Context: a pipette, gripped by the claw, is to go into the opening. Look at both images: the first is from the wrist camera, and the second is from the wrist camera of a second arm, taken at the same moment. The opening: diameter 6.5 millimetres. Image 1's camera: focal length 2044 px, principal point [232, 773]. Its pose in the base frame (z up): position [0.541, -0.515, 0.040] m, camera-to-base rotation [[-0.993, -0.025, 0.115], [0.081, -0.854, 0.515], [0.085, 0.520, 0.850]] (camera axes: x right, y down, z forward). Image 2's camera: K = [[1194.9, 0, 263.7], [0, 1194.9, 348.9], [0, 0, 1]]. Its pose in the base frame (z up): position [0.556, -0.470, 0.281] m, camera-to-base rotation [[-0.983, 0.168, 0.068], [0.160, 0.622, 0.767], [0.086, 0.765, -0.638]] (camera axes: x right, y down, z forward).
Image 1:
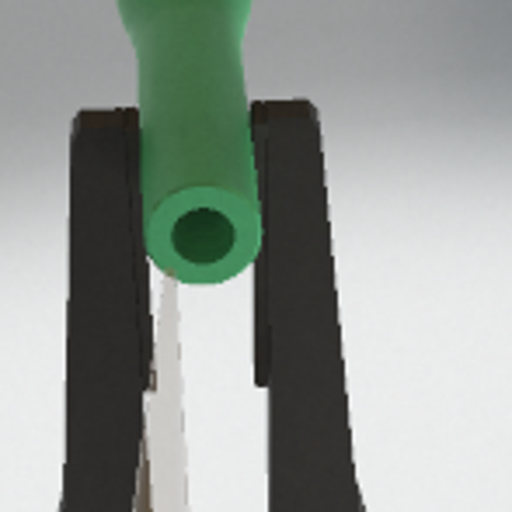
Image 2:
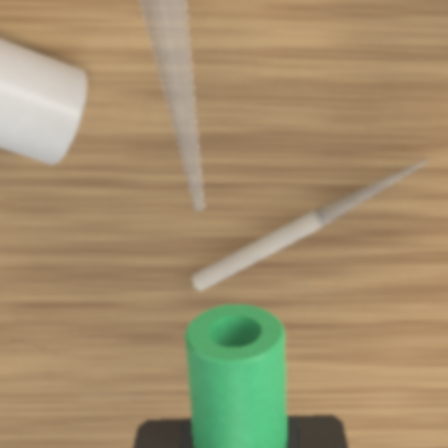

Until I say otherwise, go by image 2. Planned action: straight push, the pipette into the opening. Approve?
No. Tilt the pipette's tail end 4° right and 11° away from the camera, pivoting on its leading end. Move the pipette 3.3 mm right and 5.0 mm toward the camera. Then push it straight in.
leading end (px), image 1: [170, 272]
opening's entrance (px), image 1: [203, 236]
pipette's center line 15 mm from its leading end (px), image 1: [165, 388]
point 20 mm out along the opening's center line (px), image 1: [211, 347]
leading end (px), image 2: [199, 207]
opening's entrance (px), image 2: [234, 331]
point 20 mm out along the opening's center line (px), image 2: [226, 184]
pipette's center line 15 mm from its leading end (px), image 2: [181, 102]
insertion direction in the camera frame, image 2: [0.03, 0.79, 0.61]
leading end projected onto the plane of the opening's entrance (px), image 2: [206, 308]
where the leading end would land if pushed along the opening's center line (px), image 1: [165, 195]
